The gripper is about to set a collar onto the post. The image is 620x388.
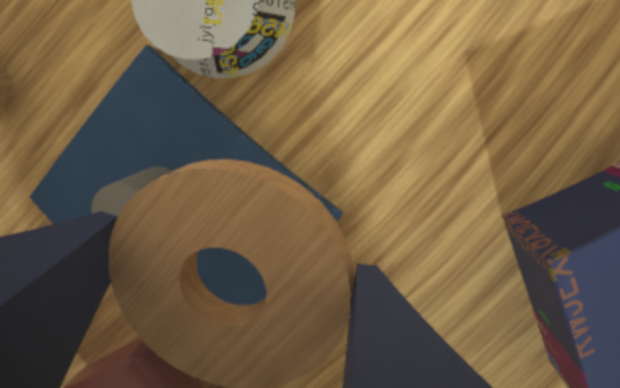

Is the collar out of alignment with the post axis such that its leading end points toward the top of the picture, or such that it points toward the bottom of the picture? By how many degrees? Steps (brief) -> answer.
Leading end at [235, 269]
10 mm back along its center line: [223, 286]
If it were straight, that would be at [225, 285]
The difference has a component of 1.0 px toward the bottom of the picture
At about 4.24 px/mm, that's 1.0 / 4.24 = 0.2 mm
Its back end leans asin(0.2 / 10) = 1° that way, so its leading end points toward the top of the picture
Answer: up, 1°
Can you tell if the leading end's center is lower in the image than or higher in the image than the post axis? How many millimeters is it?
lower, 5.5 mm
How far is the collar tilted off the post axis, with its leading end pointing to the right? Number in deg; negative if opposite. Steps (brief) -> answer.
Leading end at [235, 269]
10 mm back along its center line: [223, 286]
If it were straight, that would be at [225, 285]
The difference has a component of 2.2 px to the left
At about 4.76 px/mm, that's 2.2 / 4.76 = 0.5 mm
Its back end leans asin(0.5 / 10) = 3° that way, so its leading end points to the right
Answer: 3
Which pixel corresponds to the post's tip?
[121, 216]
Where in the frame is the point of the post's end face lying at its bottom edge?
[122, 248]
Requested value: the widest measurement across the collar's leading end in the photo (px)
233 px
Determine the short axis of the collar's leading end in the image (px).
194 px
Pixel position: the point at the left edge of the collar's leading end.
[130, 253]
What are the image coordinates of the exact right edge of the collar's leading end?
[353, 277]
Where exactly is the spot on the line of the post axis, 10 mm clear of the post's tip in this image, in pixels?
[104, 226]
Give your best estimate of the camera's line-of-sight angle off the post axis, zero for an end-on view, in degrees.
30°
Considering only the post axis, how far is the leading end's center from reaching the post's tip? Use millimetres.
12.7 mm
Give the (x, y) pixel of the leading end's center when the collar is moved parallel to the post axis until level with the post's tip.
[247, 252]
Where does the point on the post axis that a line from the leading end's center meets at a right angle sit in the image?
[99, 228]
